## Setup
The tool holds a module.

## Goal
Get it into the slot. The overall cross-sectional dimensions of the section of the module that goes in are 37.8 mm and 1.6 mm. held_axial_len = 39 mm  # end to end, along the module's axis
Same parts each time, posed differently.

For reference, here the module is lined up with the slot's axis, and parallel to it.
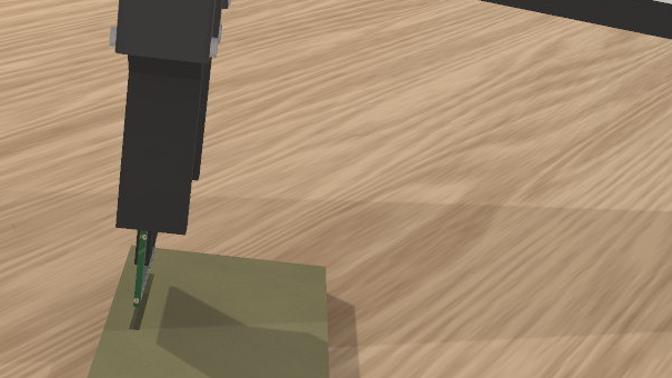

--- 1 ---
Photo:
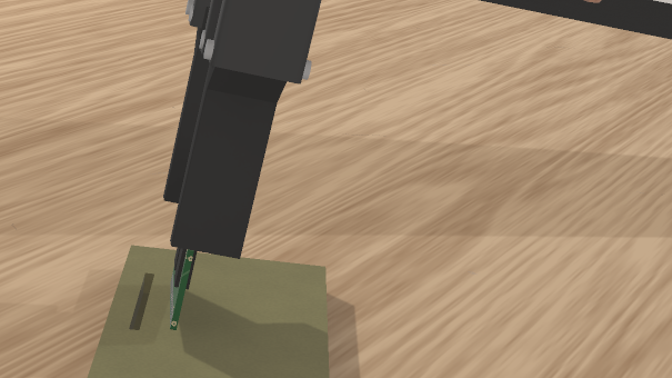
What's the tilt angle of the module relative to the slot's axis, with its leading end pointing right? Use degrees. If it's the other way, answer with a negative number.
-7
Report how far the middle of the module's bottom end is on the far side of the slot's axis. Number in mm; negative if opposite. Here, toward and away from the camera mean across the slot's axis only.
-7
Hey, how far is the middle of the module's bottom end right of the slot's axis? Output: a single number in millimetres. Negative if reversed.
8
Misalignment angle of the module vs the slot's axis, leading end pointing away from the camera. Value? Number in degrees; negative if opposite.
-5
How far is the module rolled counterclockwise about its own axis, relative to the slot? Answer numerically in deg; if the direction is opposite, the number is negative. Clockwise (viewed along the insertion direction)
4
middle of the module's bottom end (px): [173, 306]
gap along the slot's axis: 2 mm

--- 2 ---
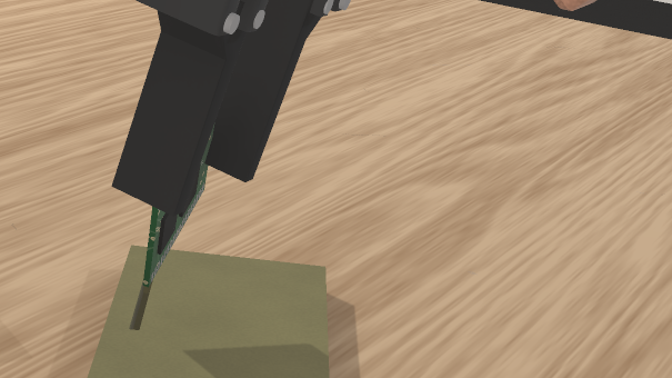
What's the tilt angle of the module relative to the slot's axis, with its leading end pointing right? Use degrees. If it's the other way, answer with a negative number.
-1
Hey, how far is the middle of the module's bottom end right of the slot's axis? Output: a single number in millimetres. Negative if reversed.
7
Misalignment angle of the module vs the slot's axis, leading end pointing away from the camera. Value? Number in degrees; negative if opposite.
28
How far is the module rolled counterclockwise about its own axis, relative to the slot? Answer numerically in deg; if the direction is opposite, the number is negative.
-15
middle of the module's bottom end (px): [174, 236]
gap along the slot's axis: 19 mm

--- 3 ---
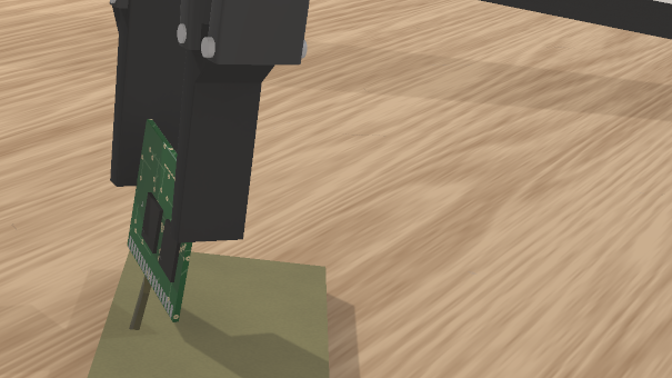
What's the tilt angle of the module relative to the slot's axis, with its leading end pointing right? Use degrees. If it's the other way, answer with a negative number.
-3
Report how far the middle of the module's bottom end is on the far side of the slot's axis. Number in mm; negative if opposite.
-2
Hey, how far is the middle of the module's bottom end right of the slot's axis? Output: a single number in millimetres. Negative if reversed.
2
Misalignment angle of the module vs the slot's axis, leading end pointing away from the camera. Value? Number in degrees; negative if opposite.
9
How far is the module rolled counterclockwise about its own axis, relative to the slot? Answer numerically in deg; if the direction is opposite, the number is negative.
26
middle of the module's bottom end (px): [151, 282]
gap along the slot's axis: 6 mm

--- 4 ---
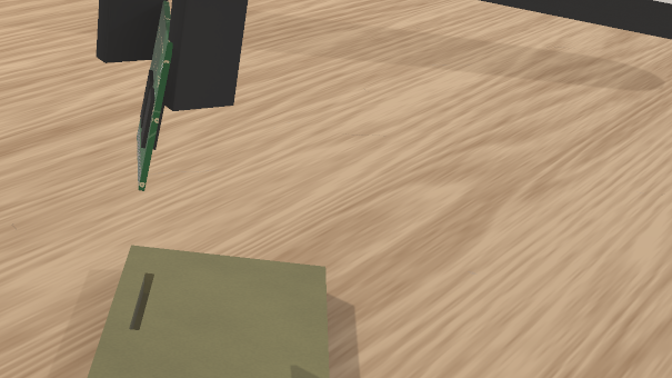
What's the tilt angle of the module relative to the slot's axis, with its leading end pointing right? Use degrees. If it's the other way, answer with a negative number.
-6
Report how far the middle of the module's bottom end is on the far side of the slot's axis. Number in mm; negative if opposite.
0
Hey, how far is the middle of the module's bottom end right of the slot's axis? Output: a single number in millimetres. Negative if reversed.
-4
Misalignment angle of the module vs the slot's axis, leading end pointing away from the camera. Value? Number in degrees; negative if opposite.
4
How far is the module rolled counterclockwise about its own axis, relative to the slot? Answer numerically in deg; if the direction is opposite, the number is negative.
7
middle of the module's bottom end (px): [140, 162]
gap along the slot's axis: 38 mm

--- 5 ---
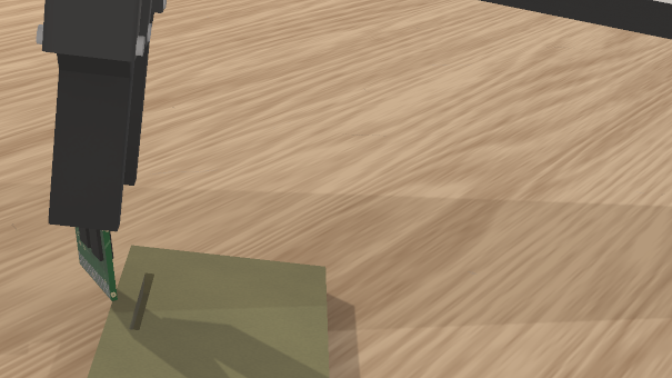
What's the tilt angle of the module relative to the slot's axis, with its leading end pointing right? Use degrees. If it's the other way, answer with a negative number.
12
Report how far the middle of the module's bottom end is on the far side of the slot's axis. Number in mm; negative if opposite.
2
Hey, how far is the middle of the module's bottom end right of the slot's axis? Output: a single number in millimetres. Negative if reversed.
-12
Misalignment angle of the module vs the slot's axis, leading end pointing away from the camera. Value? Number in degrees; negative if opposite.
-5
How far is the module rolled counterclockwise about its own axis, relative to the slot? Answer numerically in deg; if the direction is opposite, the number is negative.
21
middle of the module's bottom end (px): [97, 281]
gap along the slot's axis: 4 mm

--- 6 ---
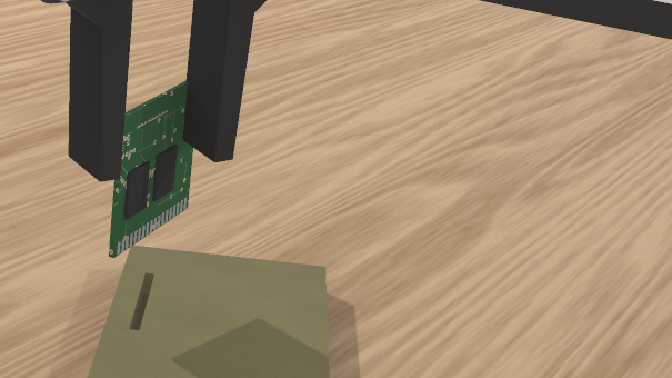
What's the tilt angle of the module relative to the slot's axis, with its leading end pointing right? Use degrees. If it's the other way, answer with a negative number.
1
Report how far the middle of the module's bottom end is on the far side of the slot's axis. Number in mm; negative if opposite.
3
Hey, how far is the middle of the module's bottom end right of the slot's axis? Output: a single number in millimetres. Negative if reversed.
0
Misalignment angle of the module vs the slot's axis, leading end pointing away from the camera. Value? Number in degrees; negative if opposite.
6
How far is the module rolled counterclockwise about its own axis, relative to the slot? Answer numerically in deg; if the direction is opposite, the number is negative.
-25
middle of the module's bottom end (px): [149, 231]
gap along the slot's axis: 18 mm

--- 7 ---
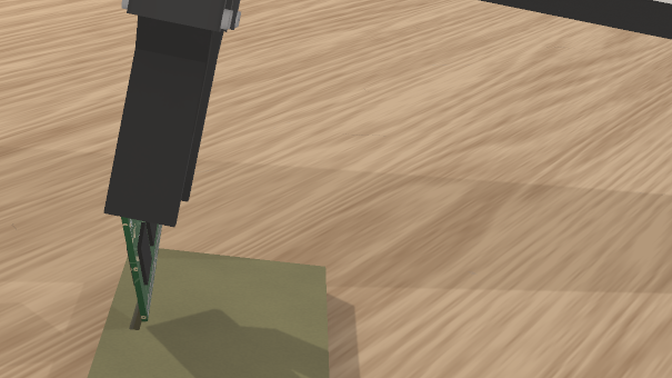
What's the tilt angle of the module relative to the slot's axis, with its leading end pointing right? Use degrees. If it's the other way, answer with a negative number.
12
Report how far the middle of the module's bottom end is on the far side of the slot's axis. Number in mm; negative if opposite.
1
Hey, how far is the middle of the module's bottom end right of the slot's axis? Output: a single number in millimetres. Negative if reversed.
2
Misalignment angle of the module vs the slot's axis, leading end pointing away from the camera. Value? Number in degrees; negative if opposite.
23
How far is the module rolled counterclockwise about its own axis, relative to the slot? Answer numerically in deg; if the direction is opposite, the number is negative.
-1
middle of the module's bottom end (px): [152, 269]
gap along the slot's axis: 8 mm
